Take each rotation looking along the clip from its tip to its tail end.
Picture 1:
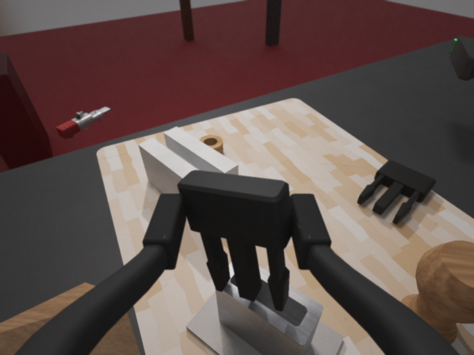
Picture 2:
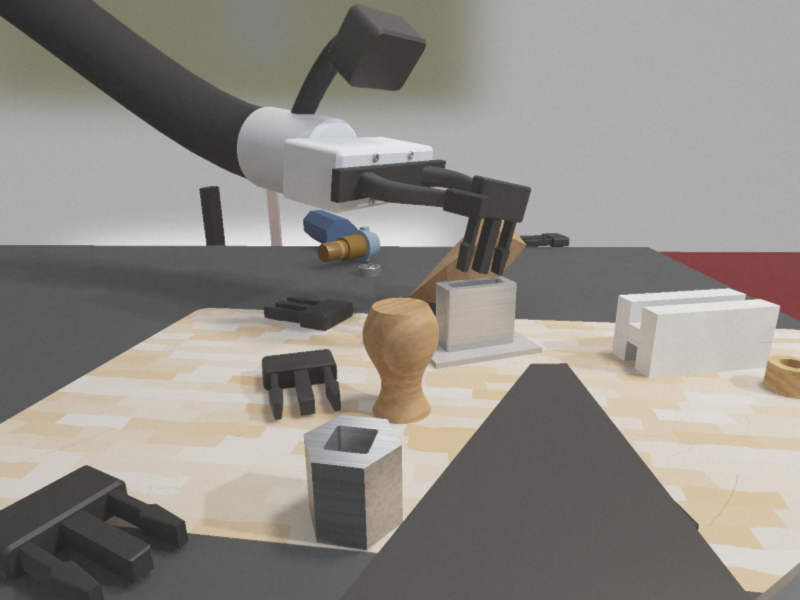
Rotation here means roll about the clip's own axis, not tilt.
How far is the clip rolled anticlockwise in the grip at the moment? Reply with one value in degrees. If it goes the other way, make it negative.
27
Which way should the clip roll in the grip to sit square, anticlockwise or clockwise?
Clockwise
